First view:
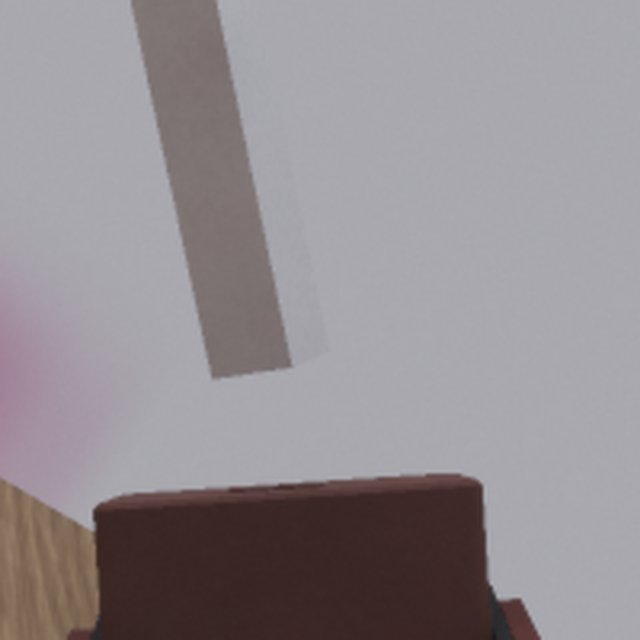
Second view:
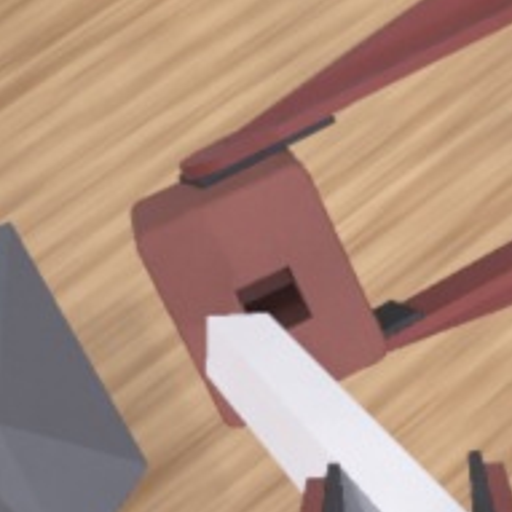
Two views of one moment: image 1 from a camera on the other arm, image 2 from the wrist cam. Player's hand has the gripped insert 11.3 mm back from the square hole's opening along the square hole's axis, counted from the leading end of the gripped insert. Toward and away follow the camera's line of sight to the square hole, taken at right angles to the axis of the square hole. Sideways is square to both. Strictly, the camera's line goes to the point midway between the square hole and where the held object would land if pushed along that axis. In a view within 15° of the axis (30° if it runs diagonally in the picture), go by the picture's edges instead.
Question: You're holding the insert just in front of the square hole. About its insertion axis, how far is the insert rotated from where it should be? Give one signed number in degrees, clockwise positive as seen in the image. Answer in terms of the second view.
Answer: +26°

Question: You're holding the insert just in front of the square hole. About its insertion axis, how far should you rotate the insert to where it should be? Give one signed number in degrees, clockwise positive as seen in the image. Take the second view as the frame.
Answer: -26°

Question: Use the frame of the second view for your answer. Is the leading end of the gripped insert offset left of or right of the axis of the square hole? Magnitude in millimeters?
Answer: 7 mm left

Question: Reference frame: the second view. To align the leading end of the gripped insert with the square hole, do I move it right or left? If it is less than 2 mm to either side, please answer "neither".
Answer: right

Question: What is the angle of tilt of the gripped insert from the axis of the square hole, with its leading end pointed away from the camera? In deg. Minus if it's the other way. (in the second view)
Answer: -8

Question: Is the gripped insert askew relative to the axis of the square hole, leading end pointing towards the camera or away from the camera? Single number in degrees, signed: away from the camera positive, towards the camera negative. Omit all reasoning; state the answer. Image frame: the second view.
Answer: -8

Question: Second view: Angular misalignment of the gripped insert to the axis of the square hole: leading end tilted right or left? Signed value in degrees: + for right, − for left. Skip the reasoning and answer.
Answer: -8

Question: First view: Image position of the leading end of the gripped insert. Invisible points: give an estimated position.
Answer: (271, 365)

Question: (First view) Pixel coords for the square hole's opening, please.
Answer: (275, 488)

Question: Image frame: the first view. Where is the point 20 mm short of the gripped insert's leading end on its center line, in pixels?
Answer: (227, 153)

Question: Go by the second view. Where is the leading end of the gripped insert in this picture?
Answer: (236, 343)

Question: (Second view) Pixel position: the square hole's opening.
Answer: (274, 304)

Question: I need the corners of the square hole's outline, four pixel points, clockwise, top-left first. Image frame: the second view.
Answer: (234, 291), (288, 265), (313, 317), (259, 342)

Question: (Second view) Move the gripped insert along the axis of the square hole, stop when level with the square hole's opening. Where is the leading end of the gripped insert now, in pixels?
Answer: (229, 323)

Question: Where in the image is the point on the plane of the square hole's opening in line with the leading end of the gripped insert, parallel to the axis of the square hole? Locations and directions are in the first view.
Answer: (279, 485)

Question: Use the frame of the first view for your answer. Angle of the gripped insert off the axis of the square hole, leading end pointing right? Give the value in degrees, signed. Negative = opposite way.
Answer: 8

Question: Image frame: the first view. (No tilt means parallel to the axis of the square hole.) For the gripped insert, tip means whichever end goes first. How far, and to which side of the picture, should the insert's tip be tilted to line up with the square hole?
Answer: 8° to the left

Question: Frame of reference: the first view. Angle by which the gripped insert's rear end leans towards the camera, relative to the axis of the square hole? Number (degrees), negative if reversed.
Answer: 8

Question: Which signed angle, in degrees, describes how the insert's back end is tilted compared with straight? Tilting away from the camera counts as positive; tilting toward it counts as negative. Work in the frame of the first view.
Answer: -8°
